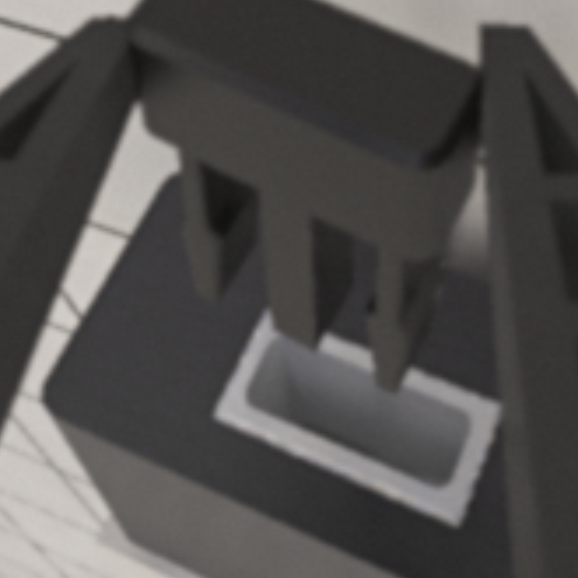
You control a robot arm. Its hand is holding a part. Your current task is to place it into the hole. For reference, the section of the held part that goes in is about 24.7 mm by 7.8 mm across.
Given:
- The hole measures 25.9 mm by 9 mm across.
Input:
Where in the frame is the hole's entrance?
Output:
(357, 408)
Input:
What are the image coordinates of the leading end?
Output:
(313, 309)
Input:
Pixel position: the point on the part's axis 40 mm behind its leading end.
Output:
(303, 67)
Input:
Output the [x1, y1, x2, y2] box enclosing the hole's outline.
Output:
[238, 330, 477, 494]
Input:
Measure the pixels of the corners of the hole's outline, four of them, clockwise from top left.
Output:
(274, 330), (477, 415), (447, 494), (238, 402)
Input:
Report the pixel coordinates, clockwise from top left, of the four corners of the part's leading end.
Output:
(238, 229), (432, 325), (396, 396), (196, 293)
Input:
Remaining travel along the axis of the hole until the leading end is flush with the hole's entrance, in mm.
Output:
30 mm
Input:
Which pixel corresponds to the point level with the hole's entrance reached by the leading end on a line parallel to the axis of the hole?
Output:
(341, 423)
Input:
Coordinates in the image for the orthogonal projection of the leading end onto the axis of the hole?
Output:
(331, 293)
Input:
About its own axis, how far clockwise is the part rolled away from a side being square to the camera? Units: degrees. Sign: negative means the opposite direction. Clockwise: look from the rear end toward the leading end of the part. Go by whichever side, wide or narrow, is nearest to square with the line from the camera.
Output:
32
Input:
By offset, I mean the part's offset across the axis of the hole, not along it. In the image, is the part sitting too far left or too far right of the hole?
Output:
Left
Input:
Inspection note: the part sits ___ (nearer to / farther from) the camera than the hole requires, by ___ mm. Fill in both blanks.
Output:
Nearer to, 1 mm
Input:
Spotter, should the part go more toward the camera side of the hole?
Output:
No
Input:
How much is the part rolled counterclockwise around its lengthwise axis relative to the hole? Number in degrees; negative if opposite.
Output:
-3
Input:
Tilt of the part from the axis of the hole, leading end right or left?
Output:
Left
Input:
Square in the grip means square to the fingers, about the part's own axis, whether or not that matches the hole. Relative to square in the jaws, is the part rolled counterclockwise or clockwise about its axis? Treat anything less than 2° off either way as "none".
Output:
Clockwise
